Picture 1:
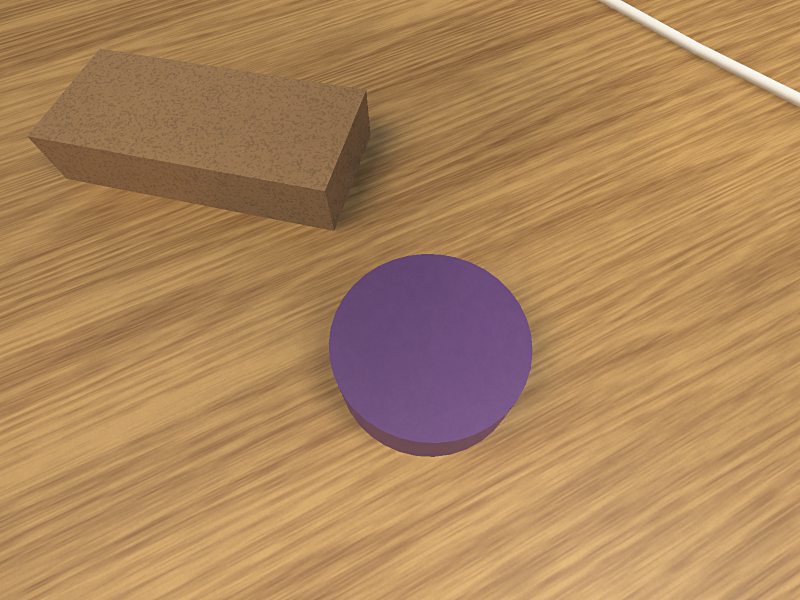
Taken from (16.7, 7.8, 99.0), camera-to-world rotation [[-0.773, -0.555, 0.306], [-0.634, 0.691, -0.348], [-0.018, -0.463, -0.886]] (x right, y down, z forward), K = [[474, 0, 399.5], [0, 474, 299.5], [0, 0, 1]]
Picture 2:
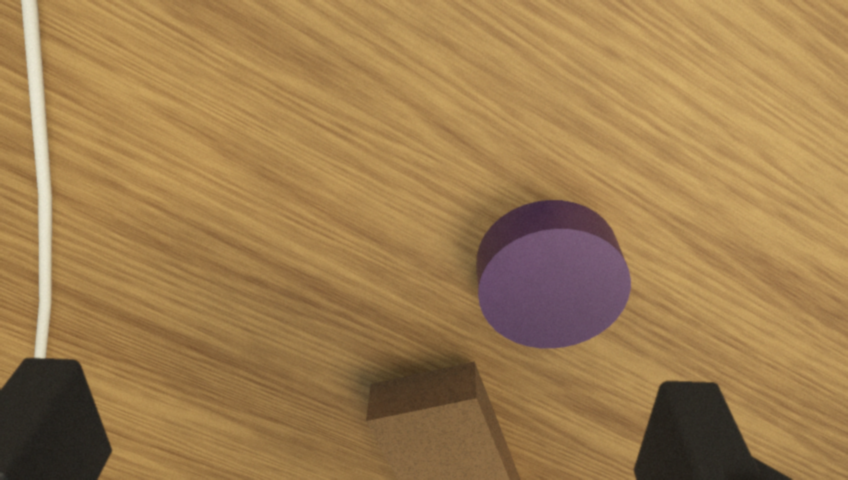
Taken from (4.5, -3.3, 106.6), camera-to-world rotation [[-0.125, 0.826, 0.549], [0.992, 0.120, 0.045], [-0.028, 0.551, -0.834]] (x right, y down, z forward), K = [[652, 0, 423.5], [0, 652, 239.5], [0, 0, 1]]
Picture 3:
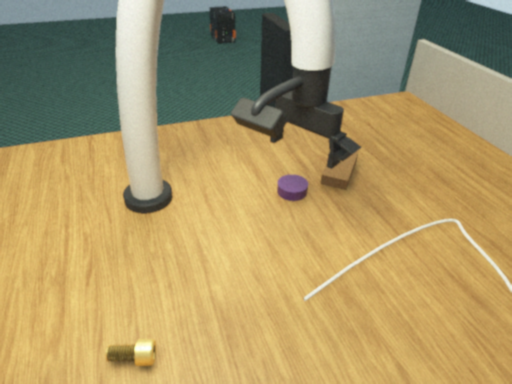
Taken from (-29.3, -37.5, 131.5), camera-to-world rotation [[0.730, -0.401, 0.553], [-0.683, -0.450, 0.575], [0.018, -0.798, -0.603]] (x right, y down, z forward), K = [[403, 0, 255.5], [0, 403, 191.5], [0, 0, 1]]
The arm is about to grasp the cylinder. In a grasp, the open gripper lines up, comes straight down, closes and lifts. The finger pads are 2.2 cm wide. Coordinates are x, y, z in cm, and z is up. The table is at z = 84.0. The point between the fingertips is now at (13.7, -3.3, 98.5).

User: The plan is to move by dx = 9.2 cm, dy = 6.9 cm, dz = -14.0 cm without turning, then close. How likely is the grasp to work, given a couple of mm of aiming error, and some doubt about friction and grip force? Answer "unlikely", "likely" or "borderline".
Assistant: unlikely
